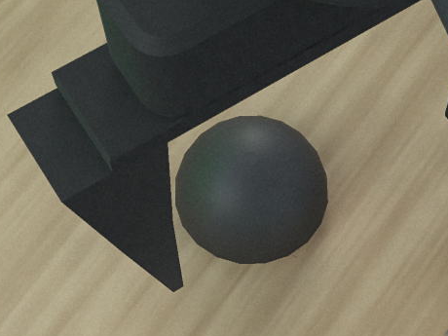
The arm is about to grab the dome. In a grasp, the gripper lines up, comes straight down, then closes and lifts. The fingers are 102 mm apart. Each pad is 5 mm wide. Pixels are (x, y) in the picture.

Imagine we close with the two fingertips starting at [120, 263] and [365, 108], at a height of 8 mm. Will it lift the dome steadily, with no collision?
Yes
